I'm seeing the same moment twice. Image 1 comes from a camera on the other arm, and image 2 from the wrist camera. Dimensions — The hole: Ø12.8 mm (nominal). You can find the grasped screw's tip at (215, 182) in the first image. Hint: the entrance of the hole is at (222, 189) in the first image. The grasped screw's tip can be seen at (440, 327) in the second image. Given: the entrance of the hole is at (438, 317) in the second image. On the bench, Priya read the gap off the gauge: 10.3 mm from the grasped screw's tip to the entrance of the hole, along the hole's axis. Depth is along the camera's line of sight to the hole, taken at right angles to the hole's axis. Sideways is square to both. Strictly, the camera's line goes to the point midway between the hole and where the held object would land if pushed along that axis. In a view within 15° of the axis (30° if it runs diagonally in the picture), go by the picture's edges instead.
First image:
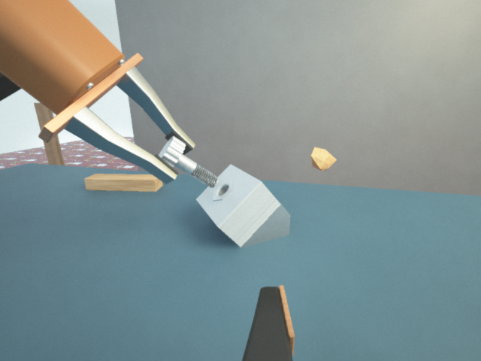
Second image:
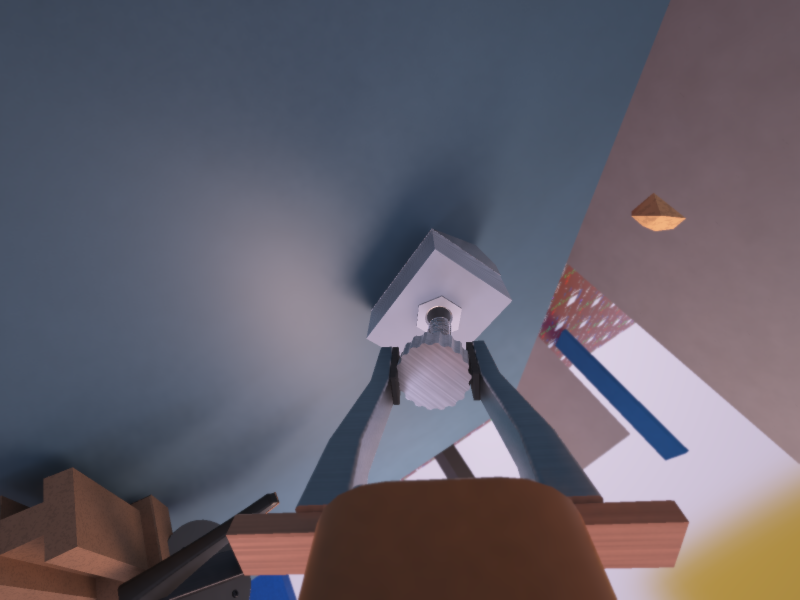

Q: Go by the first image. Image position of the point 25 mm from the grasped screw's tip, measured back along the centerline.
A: (191, 168)
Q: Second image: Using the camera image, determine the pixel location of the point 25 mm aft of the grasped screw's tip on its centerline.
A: (437, 347)
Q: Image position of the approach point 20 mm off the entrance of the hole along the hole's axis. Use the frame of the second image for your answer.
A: (441, 339)
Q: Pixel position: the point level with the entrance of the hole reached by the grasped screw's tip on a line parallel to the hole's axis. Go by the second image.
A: (438, 316)
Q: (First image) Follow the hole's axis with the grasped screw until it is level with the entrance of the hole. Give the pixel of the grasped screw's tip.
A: (222, 190)
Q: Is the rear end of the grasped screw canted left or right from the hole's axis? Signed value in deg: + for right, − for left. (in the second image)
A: -5
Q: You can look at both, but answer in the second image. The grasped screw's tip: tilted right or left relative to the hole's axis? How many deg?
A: 5° right
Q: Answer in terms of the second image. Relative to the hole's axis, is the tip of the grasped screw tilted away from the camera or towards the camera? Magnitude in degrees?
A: 12° away
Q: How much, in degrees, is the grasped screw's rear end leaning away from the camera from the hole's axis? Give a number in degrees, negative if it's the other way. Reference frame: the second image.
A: -12
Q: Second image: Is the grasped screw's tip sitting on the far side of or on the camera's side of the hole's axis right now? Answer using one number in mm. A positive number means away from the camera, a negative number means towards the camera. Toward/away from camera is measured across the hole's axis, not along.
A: -1
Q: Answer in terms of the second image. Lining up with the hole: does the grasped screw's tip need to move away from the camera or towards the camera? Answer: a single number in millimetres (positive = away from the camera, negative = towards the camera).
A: +1
